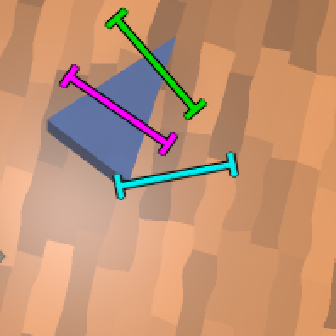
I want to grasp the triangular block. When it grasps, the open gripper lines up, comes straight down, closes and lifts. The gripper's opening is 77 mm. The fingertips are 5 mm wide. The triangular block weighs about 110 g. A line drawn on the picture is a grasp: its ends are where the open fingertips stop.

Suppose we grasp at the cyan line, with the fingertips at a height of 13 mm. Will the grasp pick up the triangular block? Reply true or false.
false
